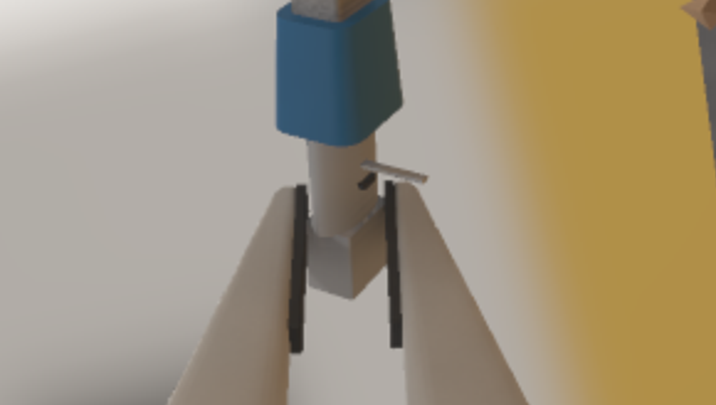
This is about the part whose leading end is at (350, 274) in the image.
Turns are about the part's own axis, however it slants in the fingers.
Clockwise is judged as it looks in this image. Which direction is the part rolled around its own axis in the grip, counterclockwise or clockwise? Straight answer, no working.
clockwise

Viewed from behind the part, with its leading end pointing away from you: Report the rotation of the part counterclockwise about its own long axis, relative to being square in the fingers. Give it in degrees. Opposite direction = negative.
-31

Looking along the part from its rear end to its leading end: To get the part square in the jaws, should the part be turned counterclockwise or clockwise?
counterclockwise
